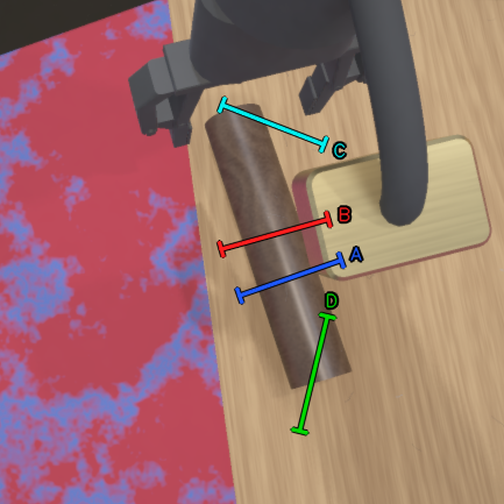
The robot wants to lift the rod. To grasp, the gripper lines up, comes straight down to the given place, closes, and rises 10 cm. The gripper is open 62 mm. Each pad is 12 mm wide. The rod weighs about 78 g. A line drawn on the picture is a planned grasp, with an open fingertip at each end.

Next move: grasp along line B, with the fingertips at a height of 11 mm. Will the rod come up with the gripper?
Yes
